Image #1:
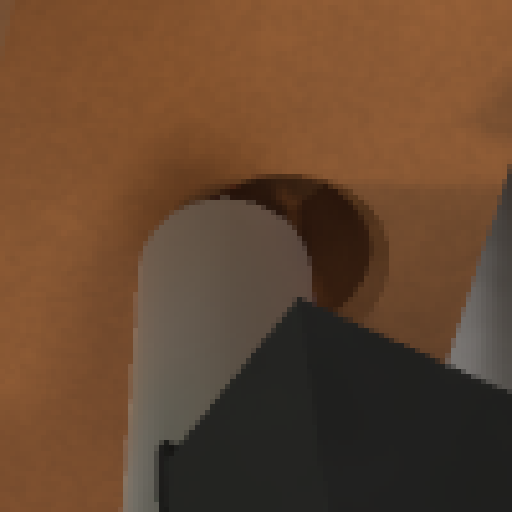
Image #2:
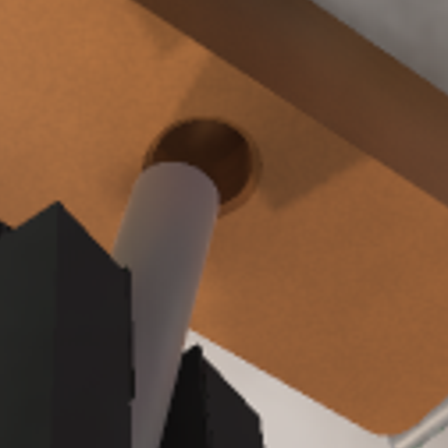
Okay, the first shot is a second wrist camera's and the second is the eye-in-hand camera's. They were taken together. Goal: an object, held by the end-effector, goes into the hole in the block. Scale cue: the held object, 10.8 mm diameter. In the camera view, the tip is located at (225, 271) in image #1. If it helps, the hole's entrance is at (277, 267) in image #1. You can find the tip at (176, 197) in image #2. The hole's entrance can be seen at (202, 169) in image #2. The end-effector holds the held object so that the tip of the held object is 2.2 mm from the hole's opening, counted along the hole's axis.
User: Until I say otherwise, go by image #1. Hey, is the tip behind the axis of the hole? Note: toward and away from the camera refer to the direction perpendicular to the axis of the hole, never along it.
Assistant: No
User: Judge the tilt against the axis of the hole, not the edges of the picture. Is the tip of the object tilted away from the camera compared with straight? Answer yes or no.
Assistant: yes
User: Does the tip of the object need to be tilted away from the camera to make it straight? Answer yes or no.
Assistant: no
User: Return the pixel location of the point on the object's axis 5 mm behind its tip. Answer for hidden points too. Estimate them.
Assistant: (225, 321)
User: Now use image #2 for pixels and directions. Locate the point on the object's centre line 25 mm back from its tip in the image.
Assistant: (139, 322)
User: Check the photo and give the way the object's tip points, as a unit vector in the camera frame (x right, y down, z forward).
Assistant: [0.22, -0.67, 0.71]
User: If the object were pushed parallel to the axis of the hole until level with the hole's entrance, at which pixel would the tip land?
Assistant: (176, 188)
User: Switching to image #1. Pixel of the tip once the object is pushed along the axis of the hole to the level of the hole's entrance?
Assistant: (221, 246)
